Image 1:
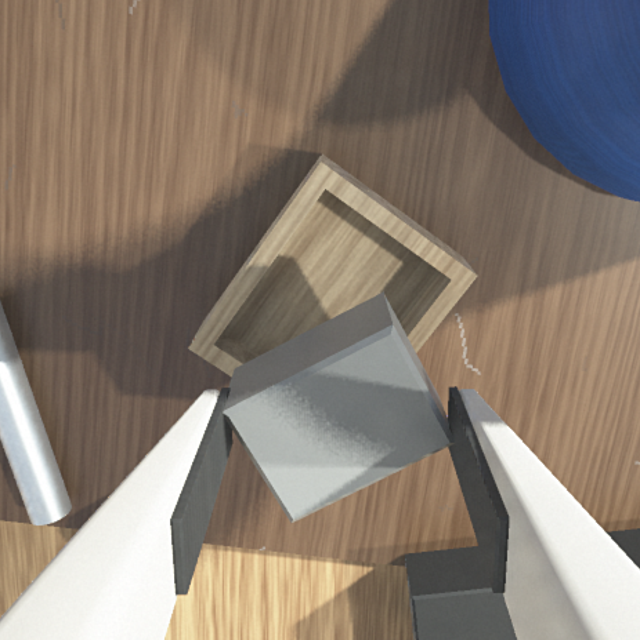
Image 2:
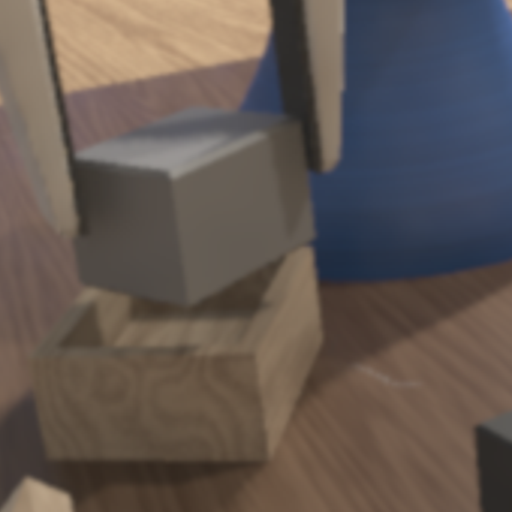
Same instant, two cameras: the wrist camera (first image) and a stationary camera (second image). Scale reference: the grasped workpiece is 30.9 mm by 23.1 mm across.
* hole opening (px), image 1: (331, 312)
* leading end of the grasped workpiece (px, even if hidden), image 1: (337, 380)
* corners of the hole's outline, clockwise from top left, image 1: (325, 188), (451, 279), (337, 426), (213, 344)
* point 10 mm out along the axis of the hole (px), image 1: (331, 328)
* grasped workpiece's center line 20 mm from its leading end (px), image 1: (340, 426)
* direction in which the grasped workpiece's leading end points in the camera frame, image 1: [-0.03, -0.27, 0.96]
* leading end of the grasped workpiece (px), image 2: (199, 265)
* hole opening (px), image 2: (178, 298)
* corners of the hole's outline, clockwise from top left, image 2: (127, 260), (287, 254), (238, 344), (56, 347)
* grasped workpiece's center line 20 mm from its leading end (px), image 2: (183, 144)
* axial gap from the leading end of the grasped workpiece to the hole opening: 9 mm
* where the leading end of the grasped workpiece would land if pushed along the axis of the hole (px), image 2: (206, 317)
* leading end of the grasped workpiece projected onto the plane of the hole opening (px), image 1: (337, 364)
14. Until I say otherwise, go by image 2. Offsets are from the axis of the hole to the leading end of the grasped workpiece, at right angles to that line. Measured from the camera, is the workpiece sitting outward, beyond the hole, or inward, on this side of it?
Inward
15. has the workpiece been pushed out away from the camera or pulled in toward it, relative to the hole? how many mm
pulled in toward the camera, 10 mm
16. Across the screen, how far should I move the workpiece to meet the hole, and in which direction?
4 mm to the left
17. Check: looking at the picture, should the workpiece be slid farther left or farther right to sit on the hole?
Farther left
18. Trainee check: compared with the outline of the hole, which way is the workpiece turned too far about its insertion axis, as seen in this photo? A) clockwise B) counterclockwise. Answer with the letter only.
A
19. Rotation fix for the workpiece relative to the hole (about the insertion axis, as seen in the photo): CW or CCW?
CCW
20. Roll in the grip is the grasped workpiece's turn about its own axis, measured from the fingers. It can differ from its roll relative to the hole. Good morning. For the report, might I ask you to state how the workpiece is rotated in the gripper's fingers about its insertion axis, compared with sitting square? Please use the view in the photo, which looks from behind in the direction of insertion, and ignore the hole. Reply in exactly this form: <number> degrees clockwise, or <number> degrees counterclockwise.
28 degrees counterclockwise
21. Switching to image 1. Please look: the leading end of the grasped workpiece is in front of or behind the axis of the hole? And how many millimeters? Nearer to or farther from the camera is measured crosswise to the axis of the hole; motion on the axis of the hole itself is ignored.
behind, 11 mm
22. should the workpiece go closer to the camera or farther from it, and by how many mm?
closer to the camera, 11 mm
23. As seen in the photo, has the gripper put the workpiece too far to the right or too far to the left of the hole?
It has put it too far to the right.
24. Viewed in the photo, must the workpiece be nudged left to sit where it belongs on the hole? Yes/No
Yes
